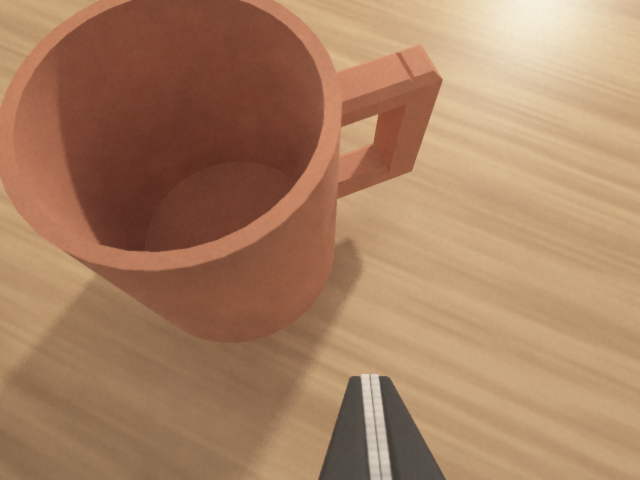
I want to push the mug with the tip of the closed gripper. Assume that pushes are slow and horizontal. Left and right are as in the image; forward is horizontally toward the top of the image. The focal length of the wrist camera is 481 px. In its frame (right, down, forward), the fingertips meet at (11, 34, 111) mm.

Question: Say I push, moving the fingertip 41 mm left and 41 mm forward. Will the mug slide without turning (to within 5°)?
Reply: No

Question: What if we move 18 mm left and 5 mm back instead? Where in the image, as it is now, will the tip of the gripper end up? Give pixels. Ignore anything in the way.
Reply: (288, 411)
